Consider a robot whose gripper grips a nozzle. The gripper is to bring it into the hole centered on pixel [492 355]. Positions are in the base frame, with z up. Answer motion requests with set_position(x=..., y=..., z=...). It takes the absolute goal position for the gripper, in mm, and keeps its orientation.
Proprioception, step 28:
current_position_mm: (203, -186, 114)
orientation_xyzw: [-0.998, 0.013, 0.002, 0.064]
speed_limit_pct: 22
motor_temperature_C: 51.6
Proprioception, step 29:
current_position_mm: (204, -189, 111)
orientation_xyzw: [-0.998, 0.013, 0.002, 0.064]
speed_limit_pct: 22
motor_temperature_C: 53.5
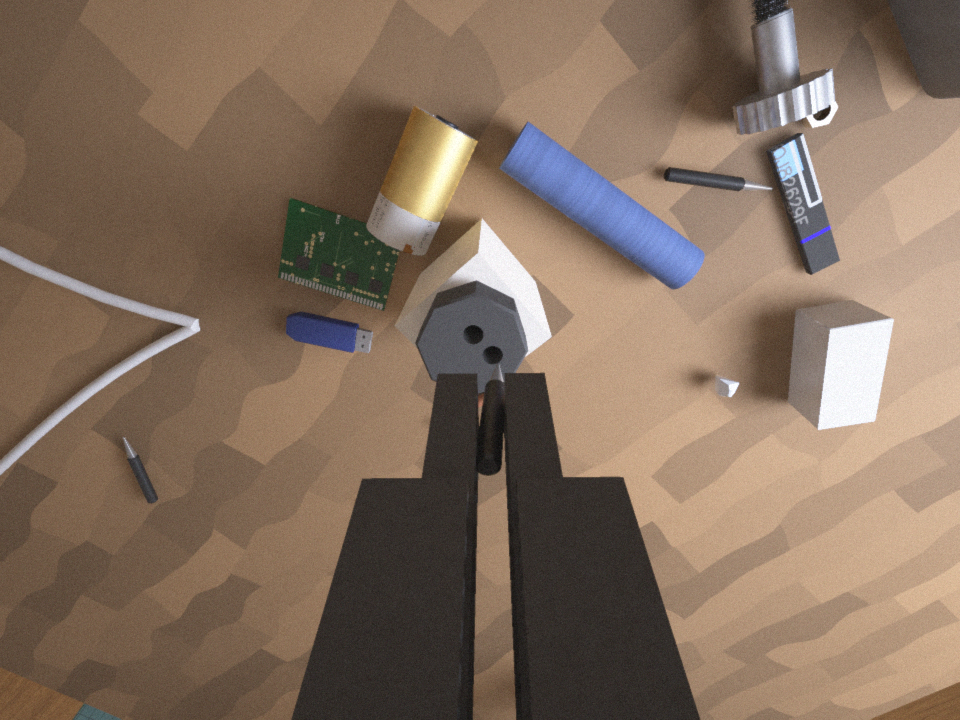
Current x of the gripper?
204
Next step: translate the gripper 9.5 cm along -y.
set_position(x=204, y=-284, z=111)
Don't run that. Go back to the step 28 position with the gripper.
set_position(x=203, y=-186, z=114)
